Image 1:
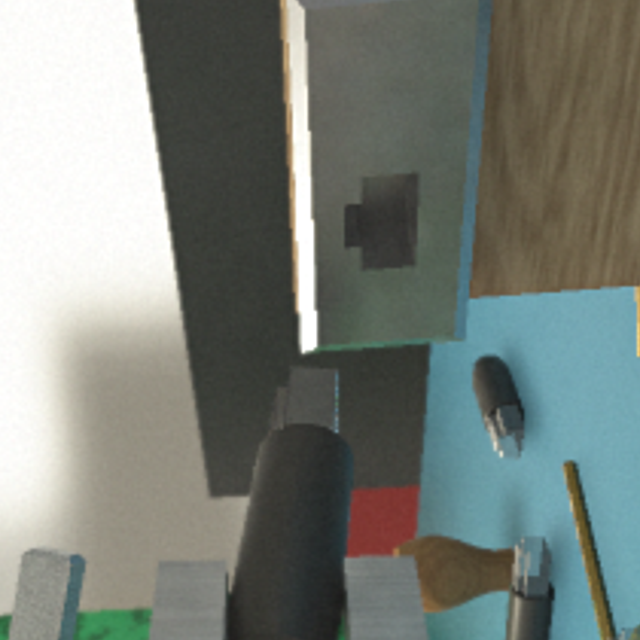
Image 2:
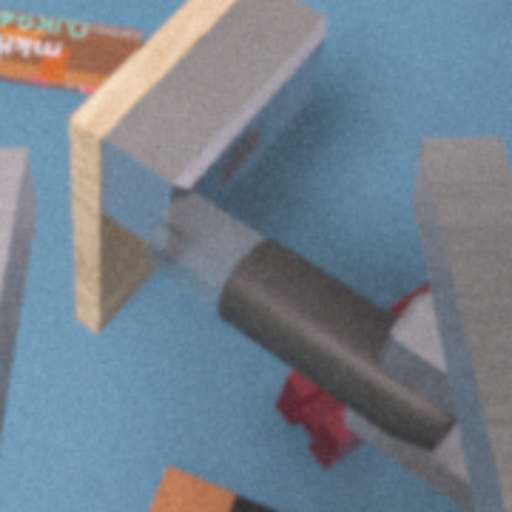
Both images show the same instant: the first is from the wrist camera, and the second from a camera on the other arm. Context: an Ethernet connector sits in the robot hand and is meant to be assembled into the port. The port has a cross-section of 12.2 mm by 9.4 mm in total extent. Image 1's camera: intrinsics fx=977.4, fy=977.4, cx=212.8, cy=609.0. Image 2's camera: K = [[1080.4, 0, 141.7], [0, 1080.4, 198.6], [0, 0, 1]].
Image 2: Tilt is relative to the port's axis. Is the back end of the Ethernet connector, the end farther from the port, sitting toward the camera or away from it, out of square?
Toward the camera
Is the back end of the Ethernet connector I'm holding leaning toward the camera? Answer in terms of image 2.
Yes.
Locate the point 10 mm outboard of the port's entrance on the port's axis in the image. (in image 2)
(287, 187)
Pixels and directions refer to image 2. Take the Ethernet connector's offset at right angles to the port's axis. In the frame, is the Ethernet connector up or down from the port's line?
It's down from the line in the frame.
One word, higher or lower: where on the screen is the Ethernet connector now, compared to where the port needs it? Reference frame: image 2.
lower
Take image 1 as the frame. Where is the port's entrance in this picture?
(389, 223)
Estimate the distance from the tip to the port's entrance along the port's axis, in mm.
1.9
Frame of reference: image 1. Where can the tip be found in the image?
(314, 401)
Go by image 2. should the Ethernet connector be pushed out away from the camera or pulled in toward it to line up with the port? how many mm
pushed out away from the camera, 21.3 mm
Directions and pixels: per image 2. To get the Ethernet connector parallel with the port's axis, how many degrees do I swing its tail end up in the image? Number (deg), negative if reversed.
-1
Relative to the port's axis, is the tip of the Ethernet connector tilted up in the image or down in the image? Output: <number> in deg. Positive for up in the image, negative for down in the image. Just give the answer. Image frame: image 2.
-1
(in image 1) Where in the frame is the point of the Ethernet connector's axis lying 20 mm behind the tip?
(302, 488)
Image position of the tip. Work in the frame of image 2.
(169, 226)
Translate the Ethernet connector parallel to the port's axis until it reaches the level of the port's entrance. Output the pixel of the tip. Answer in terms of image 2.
(159, 219)
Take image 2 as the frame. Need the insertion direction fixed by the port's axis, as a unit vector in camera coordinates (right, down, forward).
[-0.79, -0.53, 0.30]
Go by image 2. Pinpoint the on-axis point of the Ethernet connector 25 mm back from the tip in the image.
(299, 313)
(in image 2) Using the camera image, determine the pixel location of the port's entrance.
(240, 156)
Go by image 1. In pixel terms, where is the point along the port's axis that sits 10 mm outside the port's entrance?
(396, 255)
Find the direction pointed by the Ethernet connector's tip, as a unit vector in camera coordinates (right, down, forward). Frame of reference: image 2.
[-0.76, -0.50, 0.42]
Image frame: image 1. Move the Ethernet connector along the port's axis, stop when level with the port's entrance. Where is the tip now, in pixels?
(314, 394)
